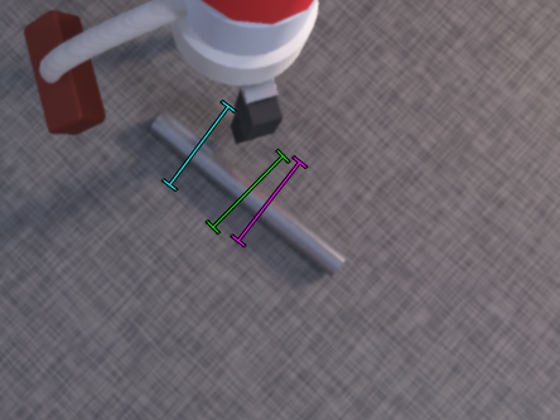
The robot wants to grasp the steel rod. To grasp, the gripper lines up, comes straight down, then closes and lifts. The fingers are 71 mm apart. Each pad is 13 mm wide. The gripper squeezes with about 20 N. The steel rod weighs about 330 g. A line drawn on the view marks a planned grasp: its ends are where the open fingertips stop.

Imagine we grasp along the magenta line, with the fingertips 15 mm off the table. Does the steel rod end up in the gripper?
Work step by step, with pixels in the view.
Open fingertips: (238, 240) and (299, 162)
Way in: clear.
The fingers overlap it by 3 mm from their tips.
They meet a corner or a slope.
That's too steep for friction to hold.
Answer: No.
